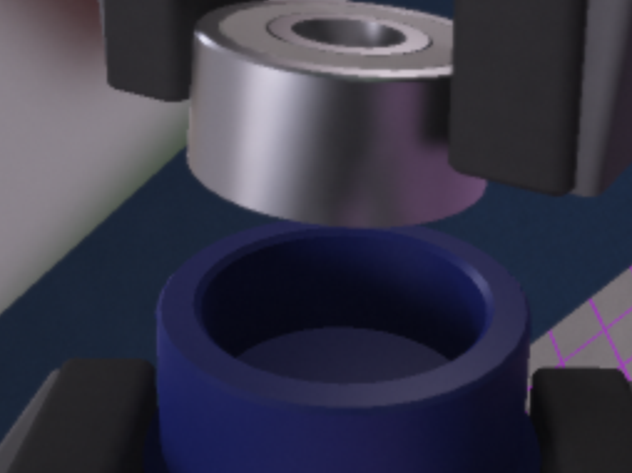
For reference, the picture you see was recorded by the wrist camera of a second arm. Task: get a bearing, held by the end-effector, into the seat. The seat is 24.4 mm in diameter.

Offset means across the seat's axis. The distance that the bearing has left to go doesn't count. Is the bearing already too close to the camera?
Yes
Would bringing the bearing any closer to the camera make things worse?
Yes
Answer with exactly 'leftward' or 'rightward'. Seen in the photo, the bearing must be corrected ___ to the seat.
rightward
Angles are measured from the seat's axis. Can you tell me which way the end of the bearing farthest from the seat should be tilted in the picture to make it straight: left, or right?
Left
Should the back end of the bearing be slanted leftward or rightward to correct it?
It should be slanted leftward.
